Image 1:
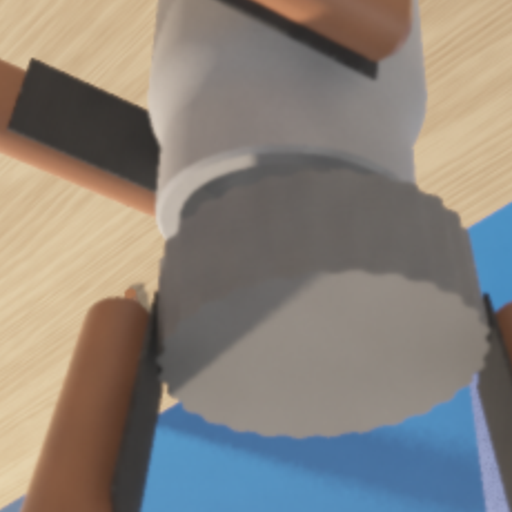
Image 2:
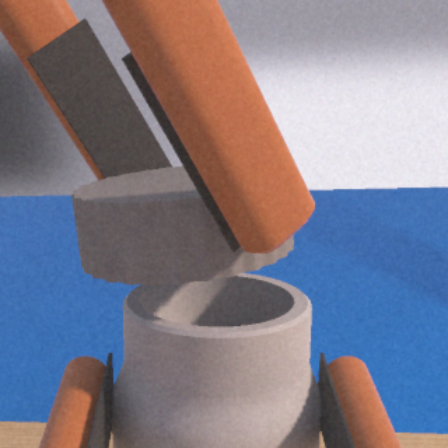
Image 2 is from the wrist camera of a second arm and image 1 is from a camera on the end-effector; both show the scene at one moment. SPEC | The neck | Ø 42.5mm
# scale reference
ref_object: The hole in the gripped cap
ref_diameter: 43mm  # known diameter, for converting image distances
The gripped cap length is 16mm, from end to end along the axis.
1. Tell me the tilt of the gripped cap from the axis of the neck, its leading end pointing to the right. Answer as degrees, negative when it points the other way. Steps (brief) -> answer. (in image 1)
Leading end at [315, 266]
10 mm back along its center line: [320, 324]
If it were straight, that would be at [316, 326]
The difference has a component of 4.6 px to the right
At about 6.83 px/mm, that's 4.6 / 6.83 = 0.7 mm
Its rear end leans asin(0.7 / 10) = 4° that way, so its leading end points to the left
Answer: -4
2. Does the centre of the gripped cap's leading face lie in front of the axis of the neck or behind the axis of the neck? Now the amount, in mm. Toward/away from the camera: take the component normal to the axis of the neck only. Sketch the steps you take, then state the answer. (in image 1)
Image 1: leading end at [315, 266], neck at [286, 224]
Image 2: leading end at [187, 252], neck at [216, 298]
Let g be the gap along the axis, d the offset away from image 1's camera, and s the offset to the right in image 1
s ≈ 4.5 mm
In image 1 it looks 6.4 mm out along the axis: 0.86 g + 0.52 d - 0.01 s = 6.4
In image 2 it looks -6.7 mm across the axis (right is positive): 0.83 d - 0.56 s = -6.7
Solving: g = 10.5 mm, d = -5.0 mm
Answer: 5.0 mm in front
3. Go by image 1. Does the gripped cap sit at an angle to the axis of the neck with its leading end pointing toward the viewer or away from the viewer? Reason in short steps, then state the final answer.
If it were straight, the gripped cap would be seen about 61° from end-on
It's seen about 57° from end-on
Its rear end leans 61 - 57 = 4° toward the viewer, so its leading end points away from the viewer
Answer: Away
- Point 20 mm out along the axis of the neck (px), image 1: [286, 338]
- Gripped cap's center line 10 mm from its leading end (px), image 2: [183, 208]
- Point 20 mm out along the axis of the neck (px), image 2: [217, 211]
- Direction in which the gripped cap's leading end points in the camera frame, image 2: [0.10, 0.97, 0.22]
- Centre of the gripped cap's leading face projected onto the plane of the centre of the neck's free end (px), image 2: [187, 296]
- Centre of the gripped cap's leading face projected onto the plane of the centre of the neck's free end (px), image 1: [314, 207]
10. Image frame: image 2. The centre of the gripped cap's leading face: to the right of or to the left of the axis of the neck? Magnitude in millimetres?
6.7 mm left
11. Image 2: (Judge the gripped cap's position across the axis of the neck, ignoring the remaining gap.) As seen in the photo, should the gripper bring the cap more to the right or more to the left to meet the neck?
It should bring it more to the right.
